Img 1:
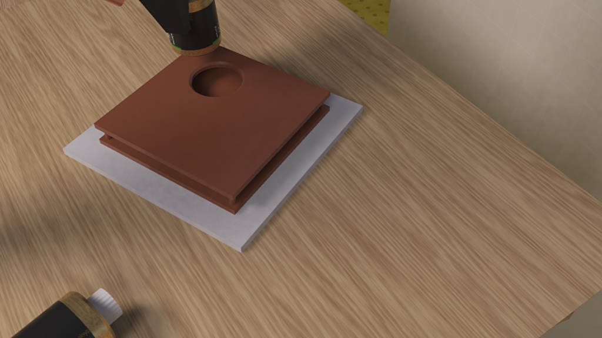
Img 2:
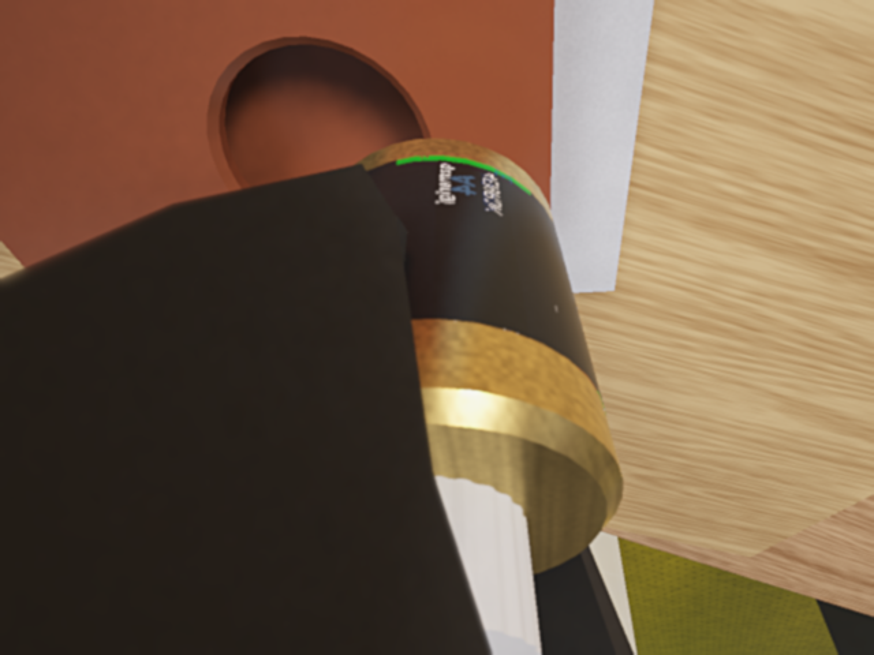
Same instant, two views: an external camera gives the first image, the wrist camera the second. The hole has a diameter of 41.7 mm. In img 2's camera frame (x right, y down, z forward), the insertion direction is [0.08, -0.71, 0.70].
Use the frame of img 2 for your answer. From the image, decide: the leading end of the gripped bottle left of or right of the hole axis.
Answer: Right
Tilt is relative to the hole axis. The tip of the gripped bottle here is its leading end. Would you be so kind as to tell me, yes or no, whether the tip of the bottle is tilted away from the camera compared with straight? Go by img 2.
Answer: Yes
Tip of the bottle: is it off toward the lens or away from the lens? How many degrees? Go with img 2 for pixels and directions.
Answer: Away from the lens, 2°
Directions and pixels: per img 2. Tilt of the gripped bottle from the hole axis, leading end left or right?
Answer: Left
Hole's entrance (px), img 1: [216, 78]
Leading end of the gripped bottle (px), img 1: [196, 43]
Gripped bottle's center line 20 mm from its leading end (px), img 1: [192, 22]
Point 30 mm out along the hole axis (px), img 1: [212, 48]
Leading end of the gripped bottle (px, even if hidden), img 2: [435, 246]
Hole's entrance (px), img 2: [322, 161]
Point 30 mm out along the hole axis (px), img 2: [277, 252]
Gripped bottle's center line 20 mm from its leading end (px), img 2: [433, 325]
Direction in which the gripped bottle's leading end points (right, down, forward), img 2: [0.01, -0.70, 0.72]
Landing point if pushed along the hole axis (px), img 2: [444, 186]
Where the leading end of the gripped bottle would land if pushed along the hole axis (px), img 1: [200, 63]
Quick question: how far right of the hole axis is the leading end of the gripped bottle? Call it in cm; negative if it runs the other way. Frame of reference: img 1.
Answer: -1.2
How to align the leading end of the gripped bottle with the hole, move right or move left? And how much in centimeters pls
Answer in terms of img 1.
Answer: 1.2 cm right
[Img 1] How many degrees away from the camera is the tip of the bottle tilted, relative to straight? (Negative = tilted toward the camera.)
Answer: -2°
